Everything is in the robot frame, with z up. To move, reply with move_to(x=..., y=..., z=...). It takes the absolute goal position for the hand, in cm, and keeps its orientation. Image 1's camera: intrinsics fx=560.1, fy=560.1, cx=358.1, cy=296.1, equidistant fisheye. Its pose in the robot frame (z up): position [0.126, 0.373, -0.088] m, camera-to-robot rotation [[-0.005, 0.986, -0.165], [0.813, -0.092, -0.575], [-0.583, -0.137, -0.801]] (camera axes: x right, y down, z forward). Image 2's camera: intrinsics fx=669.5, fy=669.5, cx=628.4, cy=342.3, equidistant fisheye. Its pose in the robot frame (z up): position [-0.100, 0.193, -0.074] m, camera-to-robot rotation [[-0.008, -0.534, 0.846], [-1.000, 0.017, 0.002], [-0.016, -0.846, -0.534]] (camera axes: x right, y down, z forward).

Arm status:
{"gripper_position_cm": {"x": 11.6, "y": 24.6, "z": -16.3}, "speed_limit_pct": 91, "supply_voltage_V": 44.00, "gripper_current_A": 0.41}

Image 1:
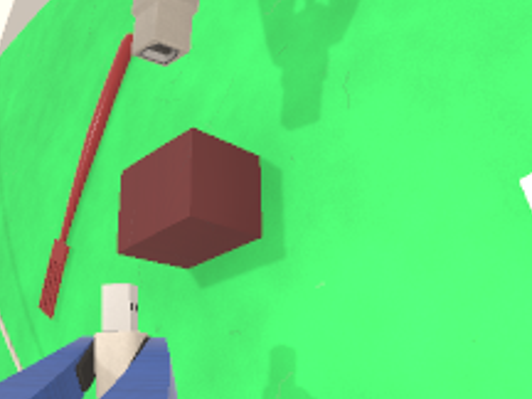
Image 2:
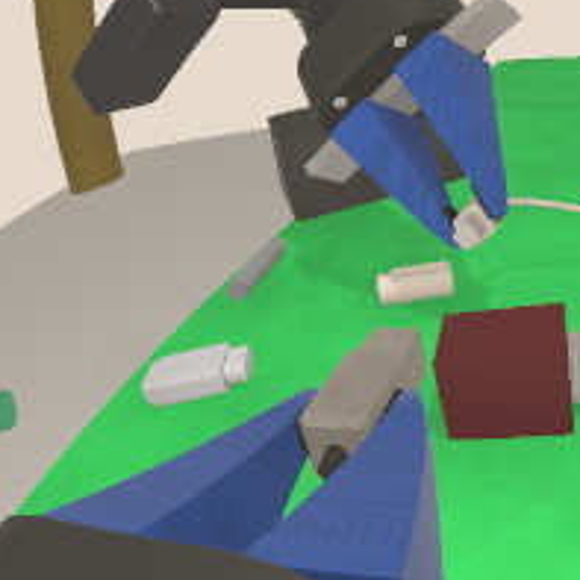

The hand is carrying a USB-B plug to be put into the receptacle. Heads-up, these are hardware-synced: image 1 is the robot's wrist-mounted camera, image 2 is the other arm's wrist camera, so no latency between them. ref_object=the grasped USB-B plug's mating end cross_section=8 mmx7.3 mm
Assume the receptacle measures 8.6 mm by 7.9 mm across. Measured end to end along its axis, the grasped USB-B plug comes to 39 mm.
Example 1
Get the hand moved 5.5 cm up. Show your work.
Now at {"x": 11.6, "y": 24.6, "z": -16.3}
Move by {"x": 0.0, "y": 0.0, "z": 5.5}
x: 11.6 + 0.0 = 11.6
y: 24.6 + 0.0 = 24.6
z: -16.3 + 5.5 = -10.8
So: move_to(x=11.6, y=24.6, z=-10.8)
